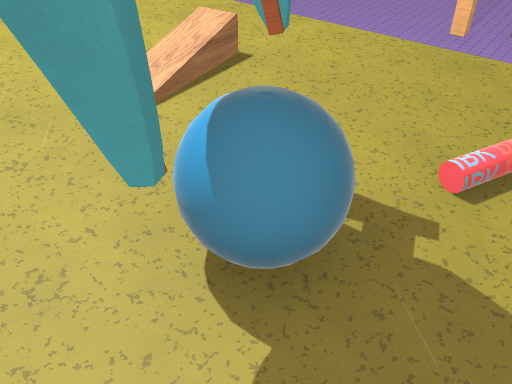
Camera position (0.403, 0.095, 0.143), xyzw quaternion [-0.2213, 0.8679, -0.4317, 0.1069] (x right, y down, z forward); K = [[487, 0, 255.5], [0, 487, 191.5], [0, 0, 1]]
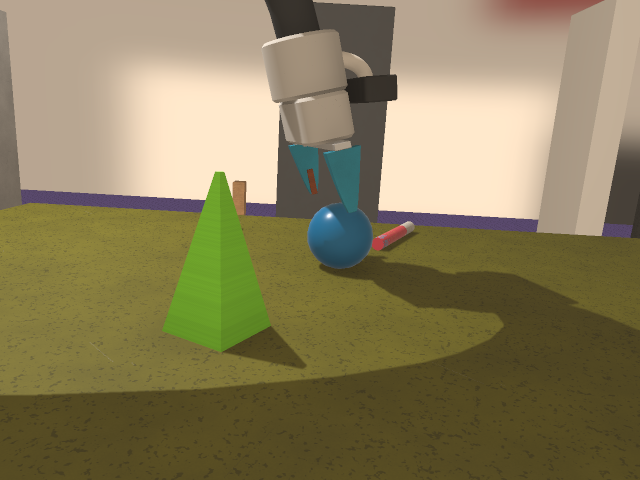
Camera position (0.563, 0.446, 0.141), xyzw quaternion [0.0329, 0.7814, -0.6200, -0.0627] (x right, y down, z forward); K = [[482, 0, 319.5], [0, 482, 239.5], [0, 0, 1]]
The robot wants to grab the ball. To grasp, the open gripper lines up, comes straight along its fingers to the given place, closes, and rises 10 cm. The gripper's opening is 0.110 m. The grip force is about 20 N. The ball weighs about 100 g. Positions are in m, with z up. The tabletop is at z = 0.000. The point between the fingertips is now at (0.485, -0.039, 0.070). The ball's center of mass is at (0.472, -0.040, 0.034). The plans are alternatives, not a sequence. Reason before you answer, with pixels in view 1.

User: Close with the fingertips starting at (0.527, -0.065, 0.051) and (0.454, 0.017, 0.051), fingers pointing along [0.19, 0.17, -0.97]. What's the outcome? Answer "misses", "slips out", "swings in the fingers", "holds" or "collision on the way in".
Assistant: Open fingertips: (179, 84) and (224, 257)
Their height above the table: 0.051 m
Way in: clear.
The fingers overlap it by 0.014 m from their tips.
They meet a corner or a slope.
That's too steep for friction to hold.
Answer: slips out

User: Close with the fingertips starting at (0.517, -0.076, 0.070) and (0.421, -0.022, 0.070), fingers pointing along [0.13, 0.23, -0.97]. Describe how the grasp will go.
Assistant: Open fingertips: (211, 36) and (398, 156)
Their height above the table: 0.070 m
Way in: clear.
Between the pads: nothing. They close 0.003 m short of it.
Answer: The fingers miss it, and close on air.
